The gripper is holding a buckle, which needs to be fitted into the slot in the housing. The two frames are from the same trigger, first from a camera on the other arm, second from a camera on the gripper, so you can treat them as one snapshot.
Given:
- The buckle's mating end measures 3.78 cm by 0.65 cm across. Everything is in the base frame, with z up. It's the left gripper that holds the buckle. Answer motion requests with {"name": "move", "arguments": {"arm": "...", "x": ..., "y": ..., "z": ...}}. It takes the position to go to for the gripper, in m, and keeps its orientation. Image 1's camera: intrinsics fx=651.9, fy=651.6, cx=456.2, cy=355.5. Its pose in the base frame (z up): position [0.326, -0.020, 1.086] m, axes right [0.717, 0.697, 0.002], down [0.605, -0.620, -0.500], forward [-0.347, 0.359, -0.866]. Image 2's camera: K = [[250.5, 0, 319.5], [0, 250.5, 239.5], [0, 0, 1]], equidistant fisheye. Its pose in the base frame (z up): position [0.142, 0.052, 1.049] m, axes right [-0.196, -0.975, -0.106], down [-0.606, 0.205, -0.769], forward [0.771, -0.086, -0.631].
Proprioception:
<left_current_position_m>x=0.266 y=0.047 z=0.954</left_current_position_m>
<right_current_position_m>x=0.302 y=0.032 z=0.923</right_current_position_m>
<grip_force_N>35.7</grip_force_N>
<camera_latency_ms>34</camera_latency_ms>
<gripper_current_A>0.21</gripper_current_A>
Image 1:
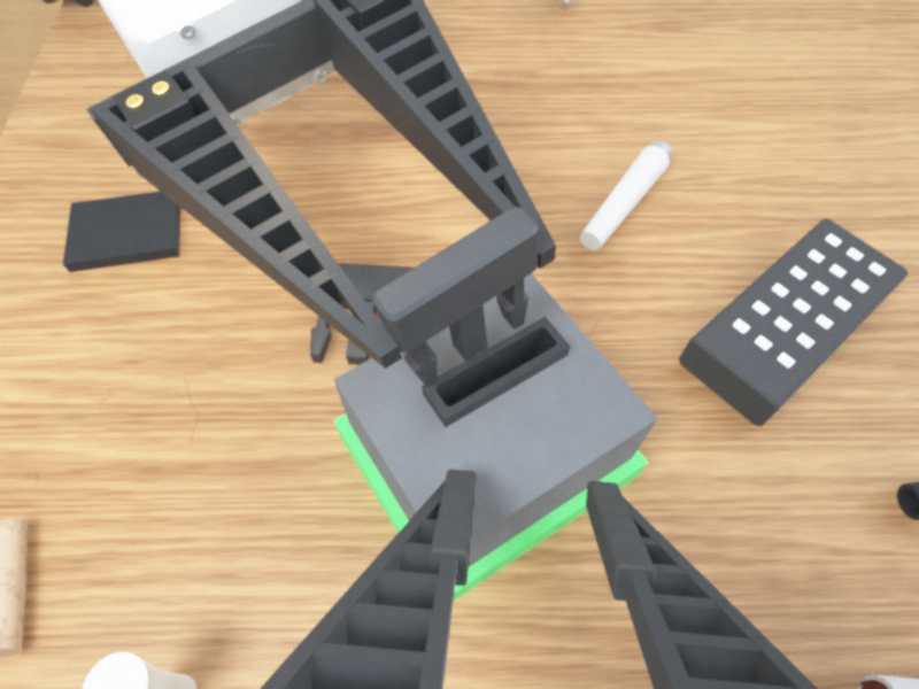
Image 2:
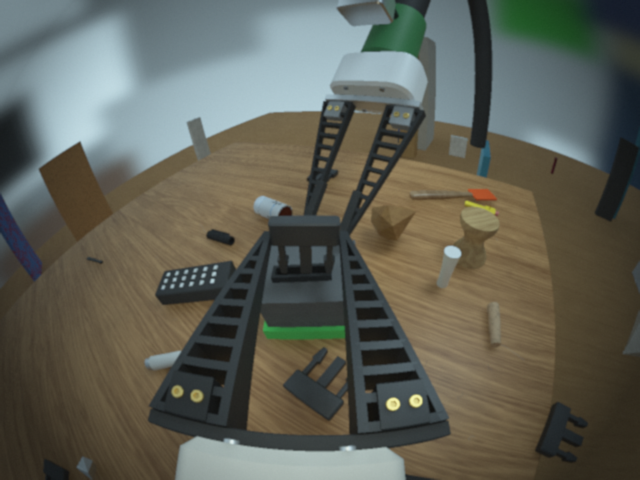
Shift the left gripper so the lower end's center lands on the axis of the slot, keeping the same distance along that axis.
{"name": "move", "arguments": {"arm": "left", "x": 0.273, "y": 0.051, "z": 0.954}}
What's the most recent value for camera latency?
34 ms
